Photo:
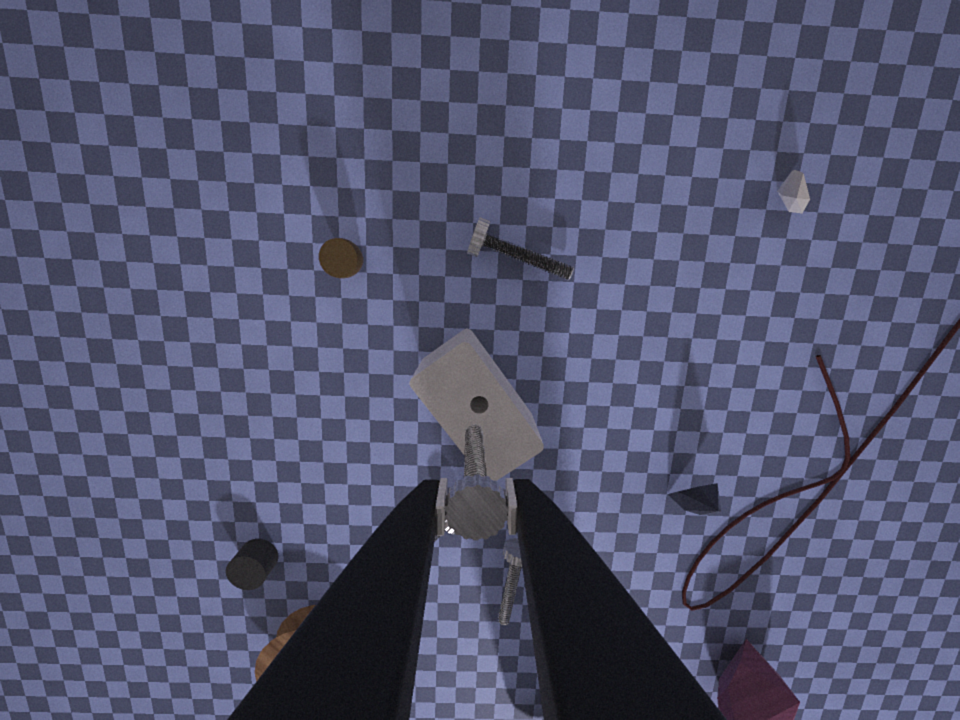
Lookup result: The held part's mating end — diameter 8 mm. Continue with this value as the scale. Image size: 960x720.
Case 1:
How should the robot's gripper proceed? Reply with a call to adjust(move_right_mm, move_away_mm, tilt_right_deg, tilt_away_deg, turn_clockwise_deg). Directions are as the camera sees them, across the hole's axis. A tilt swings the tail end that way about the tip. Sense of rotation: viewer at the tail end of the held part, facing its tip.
adjust(2.4, -3.7, -1, -3, 0)
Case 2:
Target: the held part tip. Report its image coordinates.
[474, 432]
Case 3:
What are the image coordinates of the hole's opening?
[479, 404]
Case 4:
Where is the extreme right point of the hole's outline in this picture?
[488, 404]
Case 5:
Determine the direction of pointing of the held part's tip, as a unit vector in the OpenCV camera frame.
[-0.04, -0.27, 0.96]
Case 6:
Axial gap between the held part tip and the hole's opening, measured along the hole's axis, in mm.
25 mm
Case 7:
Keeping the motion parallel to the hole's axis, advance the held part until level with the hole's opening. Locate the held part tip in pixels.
[474, 412]
